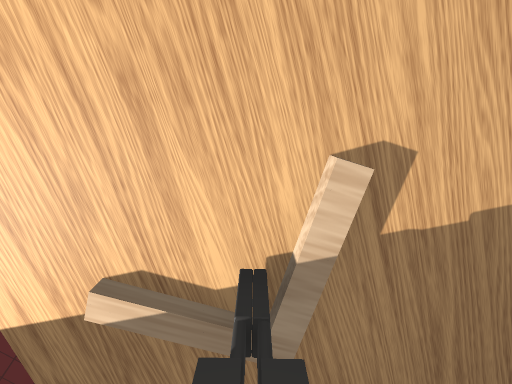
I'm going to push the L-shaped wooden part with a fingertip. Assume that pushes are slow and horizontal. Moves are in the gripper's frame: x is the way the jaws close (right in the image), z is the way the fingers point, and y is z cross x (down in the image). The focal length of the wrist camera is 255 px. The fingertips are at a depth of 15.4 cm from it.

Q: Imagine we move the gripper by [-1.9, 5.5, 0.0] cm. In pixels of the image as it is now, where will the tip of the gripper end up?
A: [221, 358]

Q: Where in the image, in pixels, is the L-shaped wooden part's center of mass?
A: [249, 293]

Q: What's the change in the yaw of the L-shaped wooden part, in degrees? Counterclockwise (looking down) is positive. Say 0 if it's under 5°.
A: 0

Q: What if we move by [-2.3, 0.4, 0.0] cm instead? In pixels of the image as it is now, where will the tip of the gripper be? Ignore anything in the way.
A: [214, 289]

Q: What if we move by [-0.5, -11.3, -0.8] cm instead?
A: [245, 81]

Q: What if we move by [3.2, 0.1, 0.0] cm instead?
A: [305, 287]

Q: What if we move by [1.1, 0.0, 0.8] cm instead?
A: [269, 277]
